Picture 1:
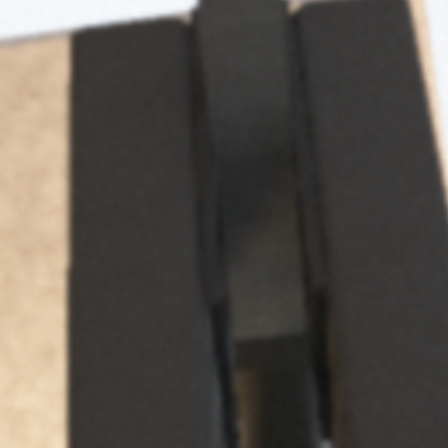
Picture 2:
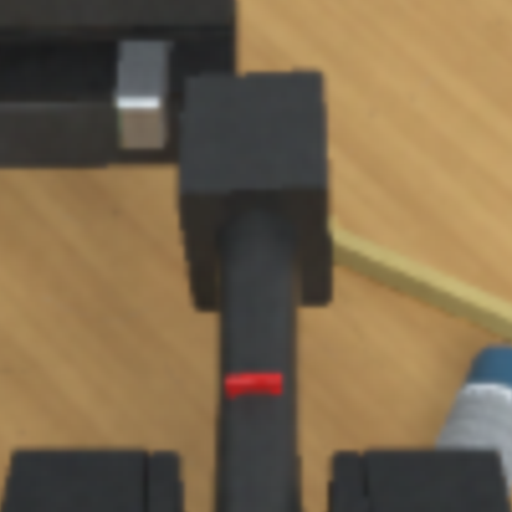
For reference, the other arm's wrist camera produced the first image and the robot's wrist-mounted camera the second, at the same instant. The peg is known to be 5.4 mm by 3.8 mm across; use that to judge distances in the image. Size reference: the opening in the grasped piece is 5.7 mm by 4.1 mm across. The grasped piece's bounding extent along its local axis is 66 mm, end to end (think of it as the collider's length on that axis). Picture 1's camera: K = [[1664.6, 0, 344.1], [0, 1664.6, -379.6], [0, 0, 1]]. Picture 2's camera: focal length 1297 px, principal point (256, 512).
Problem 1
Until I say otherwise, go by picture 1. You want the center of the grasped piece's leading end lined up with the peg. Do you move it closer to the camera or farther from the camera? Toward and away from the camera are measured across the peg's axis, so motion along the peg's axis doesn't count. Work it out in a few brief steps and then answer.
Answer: Picture 1: leading end at (264, 211), peg at (268, 315)
Picture 2: leading end at (257, 134), peg at (140, 128)
Let g be the gap along the axis, d the offset away from picture 1's camera, and s the offset to the right in picture 1
s ≈ 0.4 mm
In picture 1 it looks -7.9 mm out along the axis: 0.52 g - 0.86 d = -7.9
In picture 2 it looks 10.0 mm across the axis (right is positive): 0.99 d - 0.13 s = 10.0
Solving: g = 1.6 mm, d = 10.2 mm
So: closer

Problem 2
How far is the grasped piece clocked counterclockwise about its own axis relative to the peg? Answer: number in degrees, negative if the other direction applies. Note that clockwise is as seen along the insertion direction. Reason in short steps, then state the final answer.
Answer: Across its leading end, its midline runs from (184, 216) to (344, 206)
Matched to the peg, that would run from (184, 221) to (344, 201)
So it's rolled about 4° counterclockwise
So: 4

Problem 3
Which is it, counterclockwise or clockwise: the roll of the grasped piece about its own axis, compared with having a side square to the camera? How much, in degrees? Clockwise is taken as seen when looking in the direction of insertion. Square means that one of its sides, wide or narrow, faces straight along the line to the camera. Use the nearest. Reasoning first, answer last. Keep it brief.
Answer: Across its leading end, its midline runs from (184, 216) to (344, 206)
Square to the camera, that would run from (184, 221) to (344, 202)
So it's rolled about 4° counterclockwise
So: 4° counterclockwise

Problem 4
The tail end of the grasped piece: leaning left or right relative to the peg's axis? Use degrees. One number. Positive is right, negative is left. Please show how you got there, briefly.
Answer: Leading end at (264, 211)
30 mm back along its center line: (281, 402)
If it were straight, that would be at (281, 402)
The difference has a component of 0.0 px left
At about 10.76 px/mm, that's 0.0 / 10.76 = 0.0 mm
Its tail end leans asin(0.0 / 30) = 0° that way
So: 0

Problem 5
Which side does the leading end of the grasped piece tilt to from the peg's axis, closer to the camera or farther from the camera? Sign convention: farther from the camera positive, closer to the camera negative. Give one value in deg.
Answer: 0
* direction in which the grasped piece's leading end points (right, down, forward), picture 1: [-0.02, -0.80, -0.59]
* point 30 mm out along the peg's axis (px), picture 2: (120, 402)
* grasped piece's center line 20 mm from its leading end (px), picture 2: (258, 311)
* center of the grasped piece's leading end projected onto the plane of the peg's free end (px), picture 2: (257, 123)
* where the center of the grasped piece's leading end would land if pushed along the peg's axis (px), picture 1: (263, 201)

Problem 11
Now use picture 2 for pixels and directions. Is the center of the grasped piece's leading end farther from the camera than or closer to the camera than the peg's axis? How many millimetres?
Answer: 1.1 mm closer

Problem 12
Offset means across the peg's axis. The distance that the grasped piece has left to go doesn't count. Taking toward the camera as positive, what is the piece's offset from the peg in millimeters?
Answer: 1.1 mm
